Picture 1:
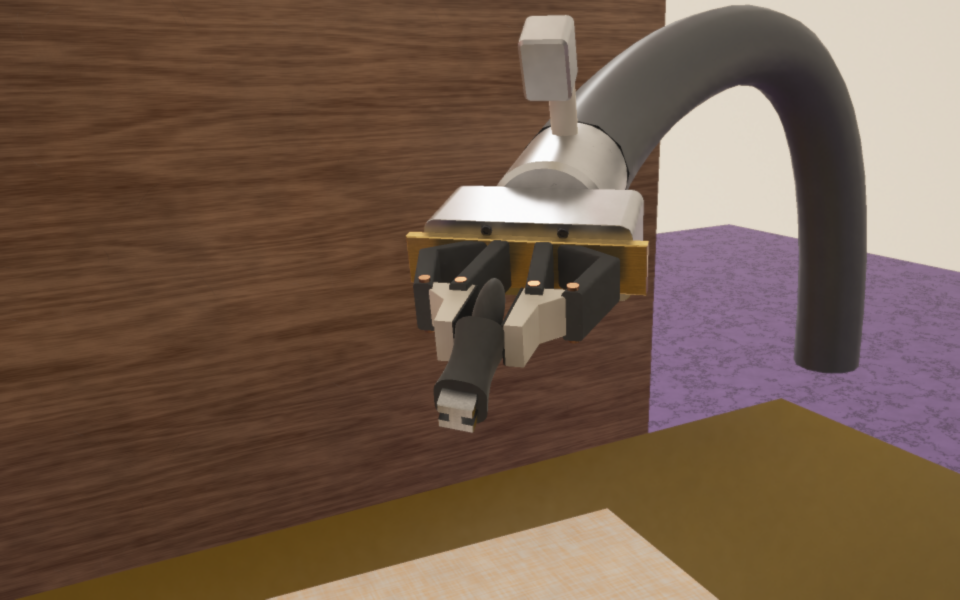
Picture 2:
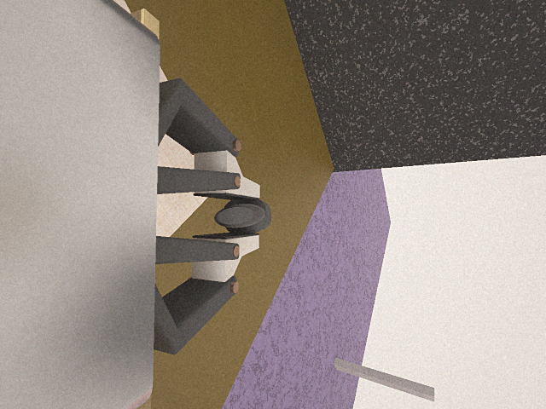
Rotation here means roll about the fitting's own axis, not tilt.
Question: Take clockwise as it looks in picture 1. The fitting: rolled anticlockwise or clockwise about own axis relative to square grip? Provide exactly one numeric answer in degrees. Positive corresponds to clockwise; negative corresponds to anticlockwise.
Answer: 8
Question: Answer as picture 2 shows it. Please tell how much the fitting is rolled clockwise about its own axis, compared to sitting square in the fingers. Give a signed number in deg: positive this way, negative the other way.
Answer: -8
